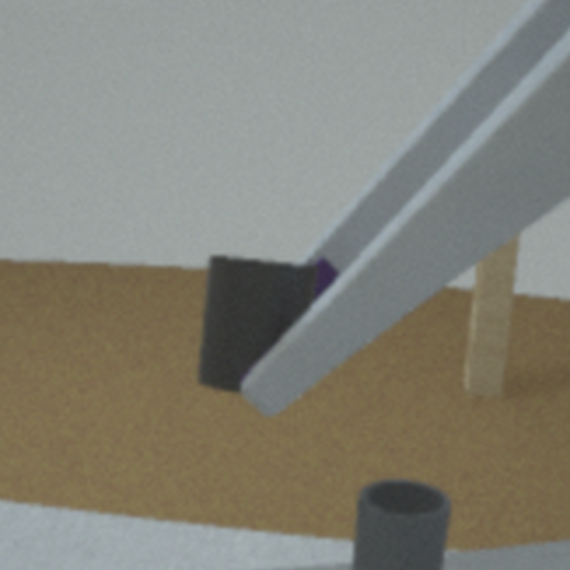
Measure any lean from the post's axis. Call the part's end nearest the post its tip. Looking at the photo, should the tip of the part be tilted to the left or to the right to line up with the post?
To the right.
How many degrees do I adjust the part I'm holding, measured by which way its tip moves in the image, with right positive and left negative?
3°
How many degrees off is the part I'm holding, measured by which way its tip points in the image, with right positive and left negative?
-3°
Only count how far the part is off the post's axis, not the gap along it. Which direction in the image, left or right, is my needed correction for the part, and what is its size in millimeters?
Right, 33 mm
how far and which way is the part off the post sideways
33 mm left
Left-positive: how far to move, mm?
-33 mm
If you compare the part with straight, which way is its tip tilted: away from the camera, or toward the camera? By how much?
Toward the camera, 10 degrees
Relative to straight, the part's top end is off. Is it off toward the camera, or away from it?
away
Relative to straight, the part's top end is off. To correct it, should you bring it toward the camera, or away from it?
toward
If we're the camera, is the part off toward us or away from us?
away from us
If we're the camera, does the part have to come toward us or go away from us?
toward us
